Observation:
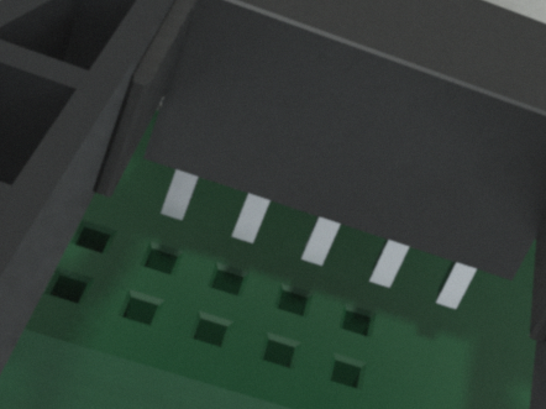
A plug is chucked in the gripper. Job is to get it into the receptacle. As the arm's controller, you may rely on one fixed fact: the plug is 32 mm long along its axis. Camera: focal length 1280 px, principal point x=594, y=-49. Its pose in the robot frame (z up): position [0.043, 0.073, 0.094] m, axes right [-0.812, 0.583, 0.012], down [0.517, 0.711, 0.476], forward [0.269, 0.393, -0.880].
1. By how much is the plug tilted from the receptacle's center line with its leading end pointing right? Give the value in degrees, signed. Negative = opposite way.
1

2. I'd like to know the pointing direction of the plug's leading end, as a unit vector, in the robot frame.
[0.86, 0.51, -0.01]

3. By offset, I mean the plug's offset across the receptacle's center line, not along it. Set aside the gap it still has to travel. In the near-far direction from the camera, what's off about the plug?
It's too far from the camera.

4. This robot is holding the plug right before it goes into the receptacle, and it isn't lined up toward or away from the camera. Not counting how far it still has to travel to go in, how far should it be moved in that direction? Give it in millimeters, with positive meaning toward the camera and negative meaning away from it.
+4.7 mm

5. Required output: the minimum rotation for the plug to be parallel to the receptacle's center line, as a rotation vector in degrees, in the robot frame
[0, 0, -1]

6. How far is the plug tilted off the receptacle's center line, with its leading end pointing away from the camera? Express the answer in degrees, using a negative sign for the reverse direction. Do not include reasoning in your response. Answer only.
1

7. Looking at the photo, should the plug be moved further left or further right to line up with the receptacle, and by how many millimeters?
Further left, 7.1 mm

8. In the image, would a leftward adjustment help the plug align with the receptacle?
Yes

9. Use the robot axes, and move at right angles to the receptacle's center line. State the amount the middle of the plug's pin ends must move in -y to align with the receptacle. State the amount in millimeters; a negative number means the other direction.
6.5

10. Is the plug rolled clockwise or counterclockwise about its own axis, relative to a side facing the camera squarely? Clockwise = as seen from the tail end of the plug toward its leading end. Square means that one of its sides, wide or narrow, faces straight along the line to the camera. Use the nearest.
counterclockwise

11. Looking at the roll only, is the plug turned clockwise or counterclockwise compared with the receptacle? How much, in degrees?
clockwise, 1°
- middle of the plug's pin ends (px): x=320, y=231
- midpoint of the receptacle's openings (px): x=220, y=303
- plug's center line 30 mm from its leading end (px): x=408, y=28
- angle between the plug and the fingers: 90°
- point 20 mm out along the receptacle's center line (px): x=274, y=177

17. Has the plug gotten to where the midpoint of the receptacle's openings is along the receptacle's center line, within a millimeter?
no
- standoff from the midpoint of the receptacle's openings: 11.2 mm
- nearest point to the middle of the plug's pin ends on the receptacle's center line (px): x=249, y=234
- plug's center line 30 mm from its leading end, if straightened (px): x=412, y=28
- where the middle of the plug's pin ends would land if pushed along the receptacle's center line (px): x=290, y=298
